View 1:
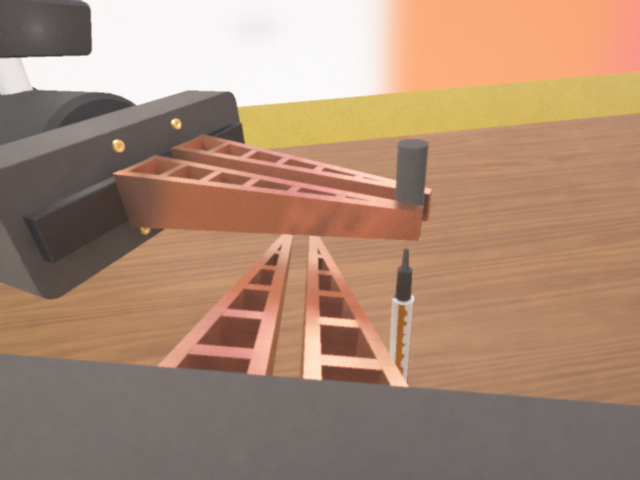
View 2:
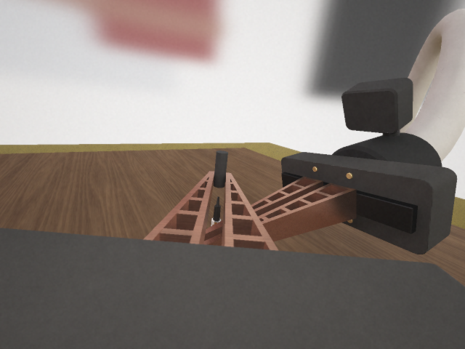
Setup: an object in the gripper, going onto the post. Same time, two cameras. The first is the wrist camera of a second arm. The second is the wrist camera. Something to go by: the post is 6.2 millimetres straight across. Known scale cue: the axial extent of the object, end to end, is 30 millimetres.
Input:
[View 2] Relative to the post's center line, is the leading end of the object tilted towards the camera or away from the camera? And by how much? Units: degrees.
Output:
0.0 degrees
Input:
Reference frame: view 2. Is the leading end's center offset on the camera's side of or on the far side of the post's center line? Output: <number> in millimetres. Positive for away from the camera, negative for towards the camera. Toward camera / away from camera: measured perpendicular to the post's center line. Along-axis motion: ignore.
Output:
-0.1
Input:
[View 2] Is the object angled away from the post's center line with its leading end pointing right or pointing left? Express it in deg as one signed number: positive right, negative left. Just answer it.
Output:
+0.1
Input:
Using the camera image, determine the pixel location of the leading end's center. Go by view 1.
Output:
(407, 224)
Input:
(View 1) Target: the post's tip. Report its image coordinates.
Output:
(406, 249)
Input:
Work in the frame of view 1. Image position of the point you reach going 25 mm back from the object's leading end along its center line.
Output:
(412, 157)
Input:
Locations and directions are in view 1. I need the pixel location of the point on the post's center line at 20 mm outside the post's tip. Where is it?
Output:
(409, 201)
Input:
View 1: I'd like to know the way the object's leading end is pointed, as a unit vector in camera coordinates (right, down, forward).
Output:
[0.06, 0.86, 0.51]
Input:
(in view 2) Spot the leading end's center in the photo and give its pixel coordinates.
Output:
(219, 185)
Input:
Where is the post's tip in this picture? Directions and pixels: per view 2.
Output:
(218, 196)
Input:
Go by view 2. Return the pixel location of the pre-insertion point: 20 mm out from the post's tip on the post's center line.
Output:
(220, 175)
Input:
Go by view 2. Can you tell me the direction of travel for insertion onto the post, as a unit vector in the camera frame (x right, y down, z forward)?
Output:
[-0.10, 0.95, 0.31]
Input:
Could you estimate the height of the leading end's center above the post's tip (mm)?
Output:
10.4 mm
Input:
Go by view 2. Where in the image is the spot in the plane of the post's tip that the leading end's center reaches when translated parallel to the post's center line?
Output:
(218, 196)
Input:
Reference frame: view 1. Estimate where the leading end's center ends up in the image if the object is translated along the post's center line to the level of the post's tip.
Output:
(406, 249)
